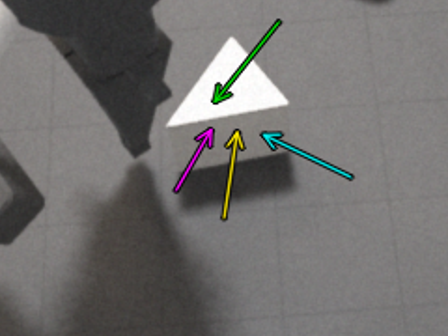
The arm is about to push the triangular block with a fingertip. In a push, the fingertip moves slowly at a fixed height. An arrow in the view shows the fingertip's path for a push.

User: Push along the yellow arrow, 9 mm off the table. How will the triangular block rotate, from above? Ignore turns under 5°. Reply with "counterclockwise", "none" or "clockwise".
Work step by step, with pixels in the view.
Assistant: The push goes from (224, 218) to (237, 132).
In the view, it goes mostly up.
The center of mass is at (232, 113). Projected to the push's height, it's at (234, 127).
The push's line passes through the center of mass.
Pushing up, through the center of mass, slides it with almost no turn.
Answer: none
